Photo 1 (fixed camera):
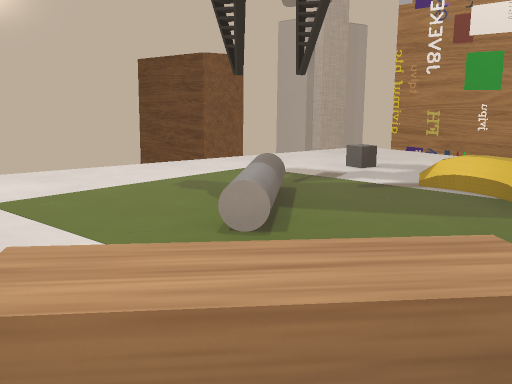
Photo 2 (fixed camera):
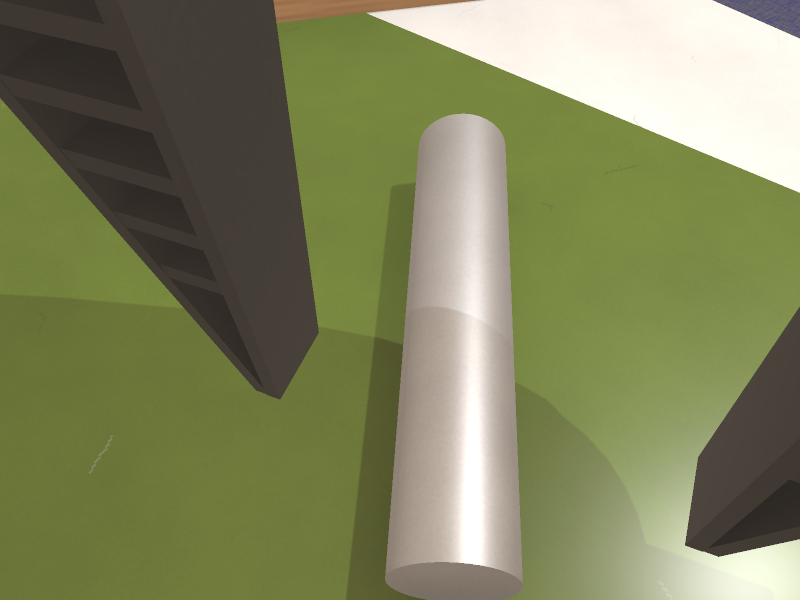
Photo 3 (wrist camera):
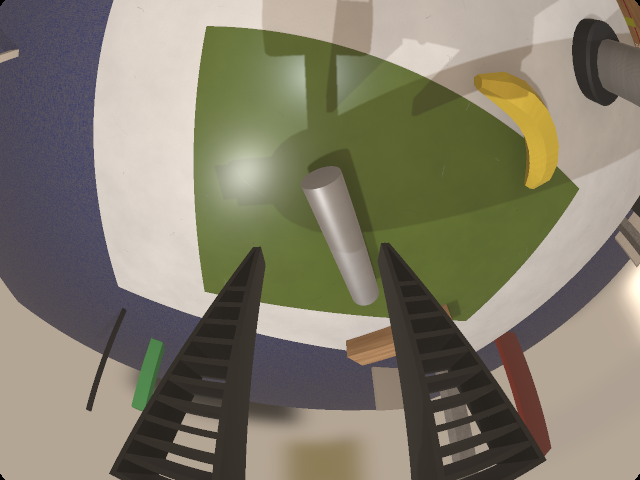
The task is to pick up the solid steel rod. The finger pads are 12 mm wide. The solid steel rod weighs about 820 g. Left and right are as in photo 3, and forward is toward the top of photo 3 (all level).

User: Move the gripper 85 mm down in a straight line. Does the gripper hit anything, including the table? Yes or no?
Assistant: No
